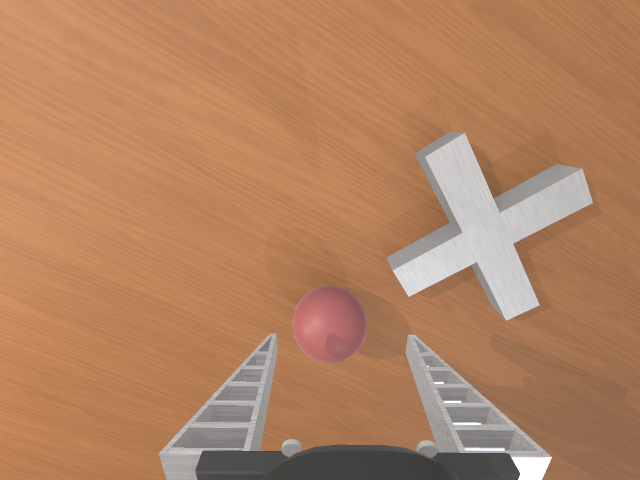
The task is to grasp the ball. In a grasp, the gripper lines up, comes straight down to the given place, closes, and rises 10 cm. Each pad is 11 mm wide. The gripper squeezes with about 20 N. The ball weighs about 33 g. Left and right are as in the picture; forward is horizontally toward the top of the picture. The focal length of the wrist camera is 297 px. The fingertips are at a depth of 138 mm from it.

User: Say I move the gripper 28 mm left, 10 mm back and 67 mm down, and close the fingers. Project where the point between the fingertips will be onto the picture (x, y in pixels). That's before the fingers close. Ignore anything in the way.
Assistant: (295, 286)

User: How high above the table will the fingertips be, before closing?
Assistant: 2 mm

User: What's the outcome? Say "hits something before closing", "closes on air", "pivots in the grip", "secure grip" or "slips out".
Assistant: hits something before closing

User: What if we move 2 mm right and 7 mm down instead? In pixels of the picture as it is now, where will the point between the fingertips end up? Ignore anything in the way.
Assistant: (344, 332)

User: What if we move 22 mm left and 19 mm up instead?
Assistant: (289, 375)

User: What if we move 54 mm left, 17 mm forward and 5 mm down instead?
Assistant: (223, 304)
